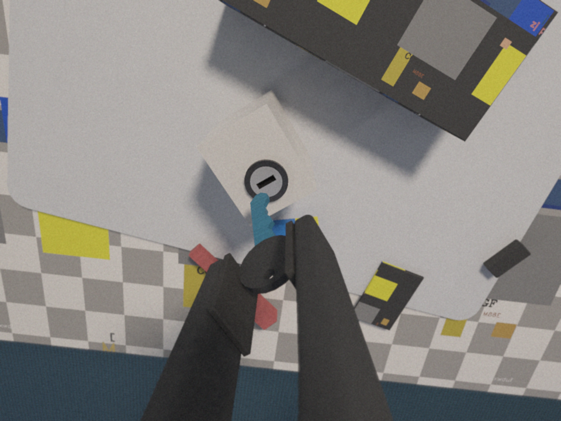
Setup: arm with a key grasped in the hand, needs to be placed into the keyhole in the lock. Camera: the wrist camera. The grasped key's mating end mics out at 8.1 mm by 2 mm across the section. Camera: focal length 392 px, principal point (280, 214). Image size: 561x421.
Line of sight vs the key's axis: 32 degrees
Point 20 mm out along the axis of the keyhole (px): (263, 198)
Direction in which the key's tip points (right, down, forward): [-0.12, -0.57, 0.82]
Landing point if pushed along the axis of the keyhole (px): (261, 183)
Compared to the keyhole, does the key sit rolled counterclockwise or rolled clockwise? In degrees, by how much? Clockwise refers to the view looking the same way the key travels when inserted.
0 degrees
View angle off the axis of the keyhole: 19 degrees
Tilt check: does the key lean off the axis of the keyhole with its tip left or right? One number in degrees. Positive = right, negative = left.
-10
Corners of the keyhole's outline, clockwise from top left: (255, 184), (273, 174), (276, 179), (259, 189)
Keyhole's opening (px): (266, 182)
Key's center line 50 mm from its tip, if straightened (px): (247, 256)
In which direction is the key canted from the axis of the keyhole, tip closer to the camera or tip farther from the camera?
Closer
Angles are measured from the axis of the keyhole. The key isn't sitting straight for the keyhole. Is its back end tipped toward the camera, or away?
Away
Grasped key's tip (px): (259, 195)
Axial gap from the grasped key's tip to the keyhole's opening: 15.1 mm
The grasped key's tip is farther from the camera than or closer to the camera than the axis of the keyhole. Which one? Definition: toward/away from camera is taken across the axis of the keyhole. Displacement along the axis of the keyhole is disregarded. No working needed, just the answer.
Farther
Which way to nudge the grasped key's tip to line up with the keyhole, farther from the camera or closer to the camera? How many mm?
Closer, 1.1 mm
